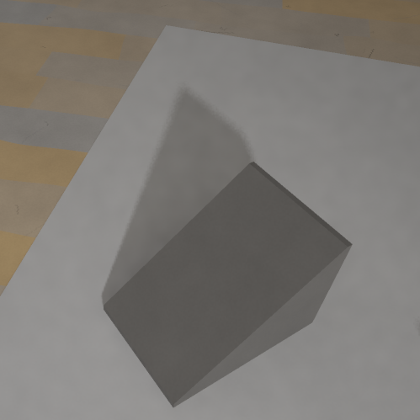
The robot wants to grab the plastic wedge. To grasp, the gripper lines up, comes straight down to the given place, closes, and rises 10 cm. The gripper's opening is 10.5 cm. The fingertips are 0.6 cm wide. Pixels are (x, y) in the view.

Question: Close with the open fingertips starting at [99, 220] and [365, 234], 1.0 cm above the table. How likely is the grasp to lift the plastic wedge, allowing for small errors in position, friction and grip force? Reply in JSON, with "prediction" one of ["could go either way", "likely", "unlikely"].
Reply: {"prediction": "unlikely"}
